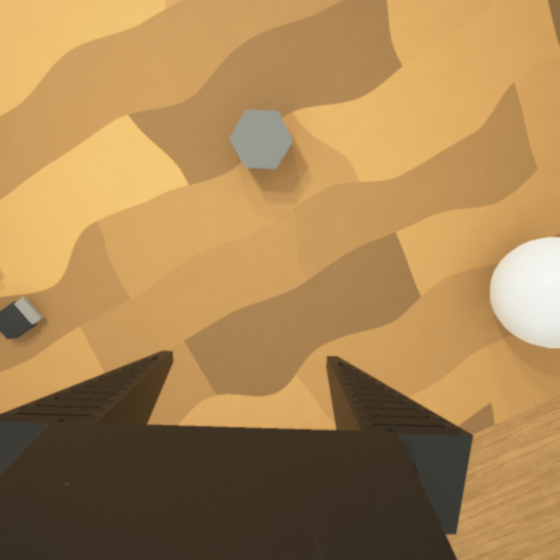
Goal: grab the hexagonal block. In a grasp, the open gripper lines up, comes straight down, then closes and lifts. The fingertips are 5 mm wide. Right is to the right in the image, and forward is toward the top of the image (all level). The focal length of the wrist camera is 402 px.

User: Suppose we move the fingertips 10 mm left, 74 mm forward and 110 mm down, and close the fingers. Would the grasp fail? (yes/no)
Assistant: yes

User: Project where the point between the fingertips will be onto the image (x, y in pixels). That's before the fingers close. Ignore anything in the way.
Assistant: (244, 173)

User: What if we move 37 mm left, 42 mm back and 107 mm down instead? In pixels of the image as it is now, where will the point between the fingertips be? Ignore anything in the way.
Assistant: (208, 347)

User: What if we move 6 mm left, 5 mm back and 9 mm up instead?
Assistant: (234, 381)

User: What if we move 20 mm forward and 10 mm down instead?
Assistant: (250, 304)

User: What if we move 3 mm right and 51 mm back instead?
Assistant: (259, 467)
